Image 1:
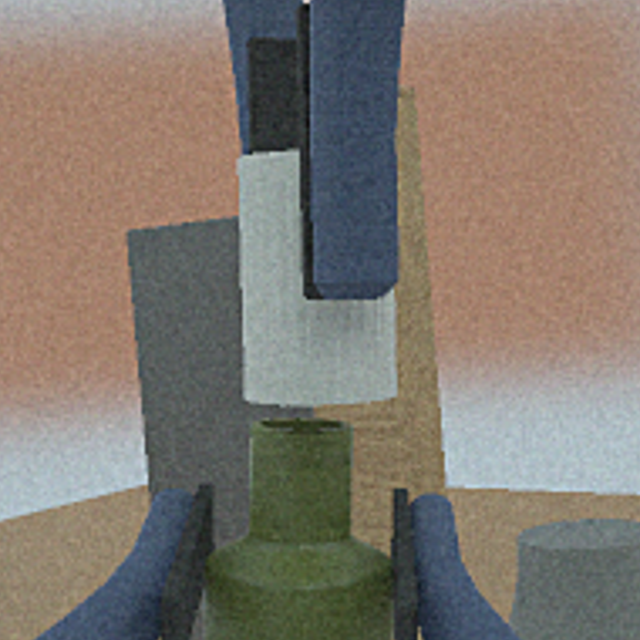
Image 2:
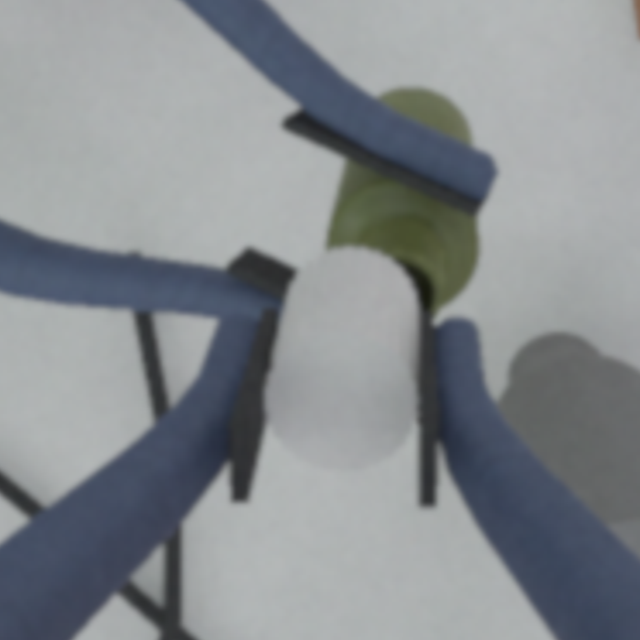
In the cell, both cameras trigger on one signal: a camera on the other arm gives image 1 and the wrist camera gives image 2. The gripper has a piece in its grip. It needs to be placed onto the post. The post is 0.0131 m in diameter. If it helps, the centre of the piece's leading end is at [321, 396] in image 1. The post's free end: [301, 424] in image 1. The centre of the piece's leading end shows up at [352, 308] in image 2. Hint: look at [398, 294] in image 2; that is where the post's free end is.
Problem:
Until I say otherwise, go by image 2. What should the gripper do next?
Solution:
Tilt the piece's back end 2° further from the camera, pivoting on its leading end. Shift the piece 6.3 mm to the right and 1.0 mm nearer to the camera. Then slide it straight on.
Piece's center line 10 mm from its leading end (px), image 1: [318, 314]
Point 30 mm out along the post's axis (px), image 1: [305, 186]
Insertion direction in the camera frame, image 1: [-0.02, 1.00, 0.07]
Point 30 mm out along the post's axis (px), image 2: [389, 396]
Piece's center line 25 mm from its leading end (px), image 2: [342, 387]
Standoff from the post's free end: 4.3 mm
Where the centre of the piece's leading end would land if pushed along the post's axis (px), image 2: [354, 295]
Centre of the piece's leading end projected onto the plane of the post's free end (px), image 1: [320, 431]
